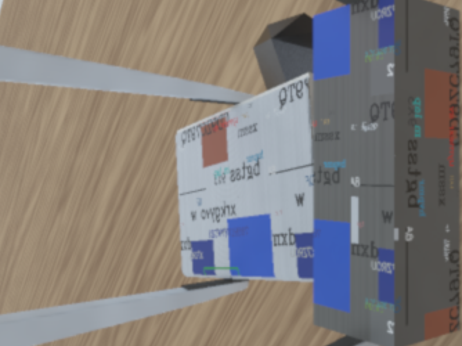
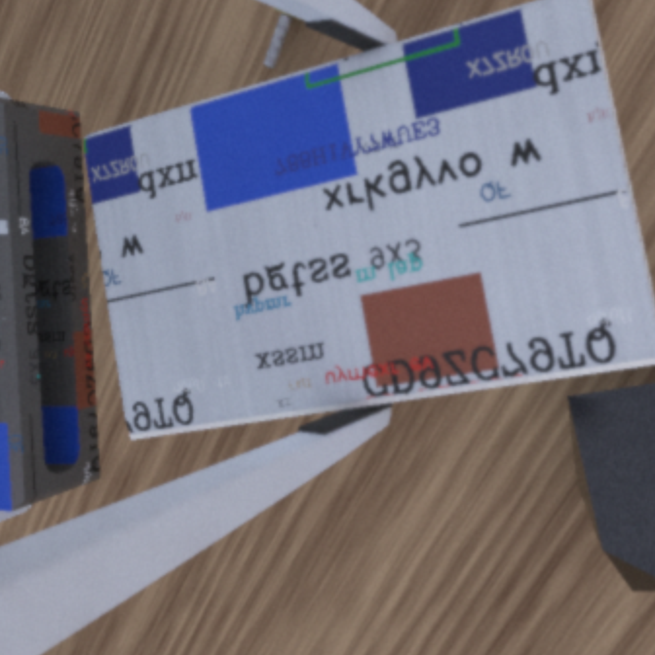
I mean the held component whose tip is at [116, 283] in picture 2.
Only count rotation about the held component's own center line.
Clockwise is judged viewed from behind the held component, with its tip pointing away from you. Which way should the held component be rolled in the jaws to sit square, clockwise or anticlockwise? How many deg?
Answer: Anticlockwise, 1 deg
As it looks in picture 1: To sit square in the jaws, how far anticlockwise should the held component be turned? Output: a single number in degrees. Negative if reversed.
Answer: -1
